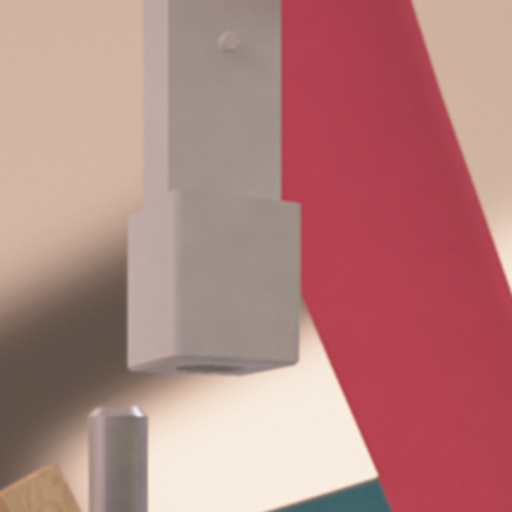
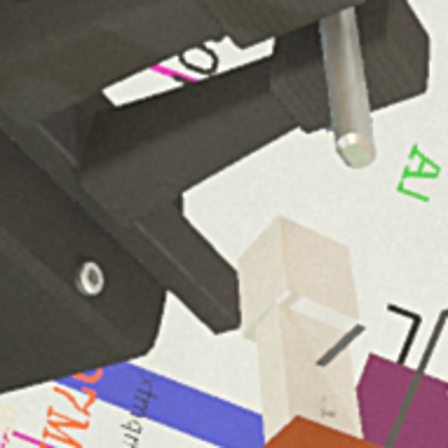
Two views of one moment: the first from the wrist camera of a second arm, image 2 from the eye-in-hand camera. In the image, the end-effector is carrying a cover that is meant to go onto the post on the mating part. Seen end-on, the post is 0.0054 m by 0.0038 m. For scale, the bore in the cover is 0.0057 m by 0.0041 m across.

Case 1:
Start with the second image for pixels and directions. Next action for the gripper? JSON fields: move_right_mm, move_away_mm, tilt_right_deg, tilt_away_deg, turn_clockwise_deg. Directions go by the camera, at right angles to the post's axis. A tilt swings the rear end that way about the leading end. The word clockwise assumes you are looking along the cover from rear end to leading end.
{"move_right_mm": 8.4, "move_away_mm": -11.8, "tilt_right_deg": -1, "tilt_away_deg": 0, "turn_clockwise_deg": 23}

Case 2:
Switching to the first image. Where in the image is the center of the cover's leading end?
[211, 368]

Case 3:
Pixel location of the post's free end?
[118, 408]

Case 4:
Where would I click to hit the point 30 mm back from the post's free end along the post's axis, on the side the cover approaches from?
[116, 67]

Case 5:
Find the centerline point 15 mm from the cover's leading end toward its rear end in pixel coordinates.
[211, 171]

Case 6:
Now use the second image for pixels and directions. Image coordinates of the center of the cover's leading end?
[293, 253]

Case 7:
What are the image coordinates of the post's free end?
[356, 156]

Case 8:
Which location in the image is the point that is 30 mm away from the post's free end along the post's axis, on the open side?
[385, 365]

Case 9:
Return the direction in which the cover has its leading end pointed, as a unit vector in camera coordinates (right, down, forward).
[-0.07, -0.76, 0.64]

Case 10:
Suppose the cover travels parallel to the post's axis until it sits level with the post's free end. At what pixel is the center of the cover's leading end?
[291, 239]

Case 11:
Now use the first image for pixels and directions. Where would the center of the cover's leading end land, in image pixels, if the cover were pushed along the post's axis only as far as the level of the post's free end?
[211, 398]

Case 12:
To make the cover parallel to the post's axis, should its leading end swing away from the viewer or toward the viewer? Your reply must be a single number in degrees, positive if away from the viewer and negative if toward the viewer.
1
